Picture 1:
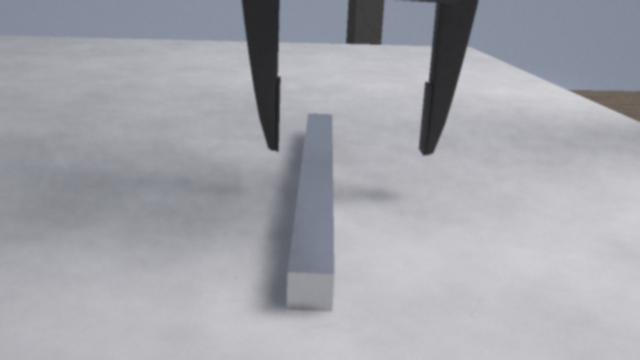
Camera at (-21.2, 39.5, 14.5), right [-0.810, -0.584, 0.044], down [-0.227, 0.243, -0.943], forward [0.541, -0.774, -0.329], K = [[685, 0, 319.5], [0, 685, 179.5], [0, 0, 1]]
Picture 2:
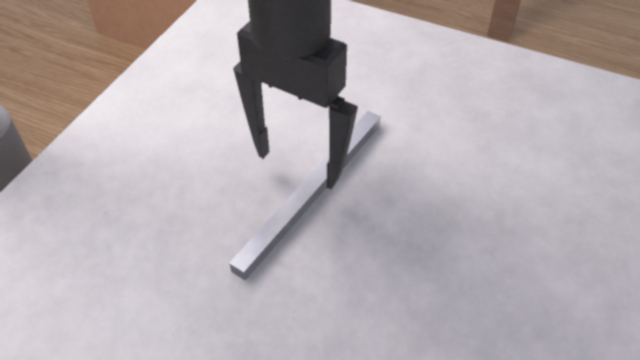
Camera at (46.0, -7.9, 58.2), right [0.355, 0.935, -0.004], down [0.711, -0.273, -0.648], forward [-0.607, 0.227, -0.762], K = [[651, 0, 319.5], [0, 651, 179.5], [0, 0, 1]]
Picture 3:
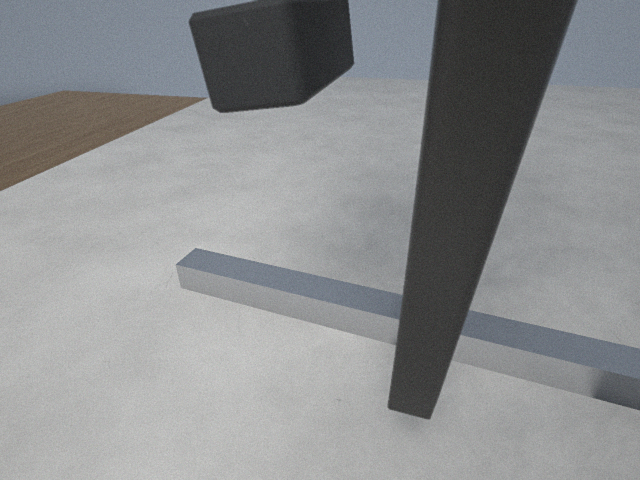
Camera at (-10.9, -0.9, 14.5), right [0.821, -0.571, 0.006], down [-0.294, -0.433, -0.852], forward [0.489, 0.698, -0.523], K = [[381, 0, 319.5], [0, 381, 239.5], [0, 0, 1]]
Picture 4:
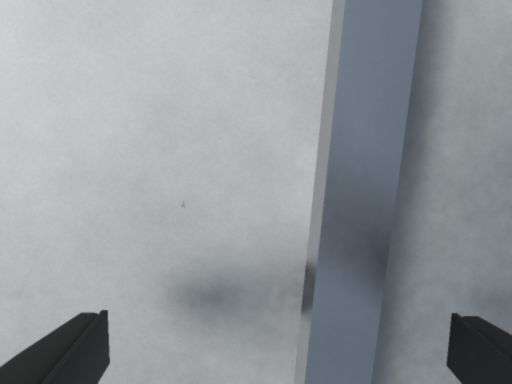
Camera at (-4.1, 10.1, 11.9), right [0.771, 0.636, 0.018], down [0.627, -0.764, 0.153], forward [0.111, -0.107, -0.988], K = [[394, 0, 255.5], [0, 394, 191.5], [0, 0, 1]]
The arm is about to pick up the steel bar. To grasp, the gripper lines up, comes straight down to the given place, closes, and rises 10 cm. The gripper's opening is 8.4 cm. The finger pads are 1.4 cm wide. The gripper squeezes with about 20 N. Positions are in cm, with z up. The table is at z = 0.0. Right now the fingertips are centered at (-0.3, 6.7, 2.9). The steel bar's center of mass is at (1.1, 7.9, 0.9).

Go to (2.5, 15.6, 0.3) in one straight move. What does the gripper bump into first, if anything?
The steel bar
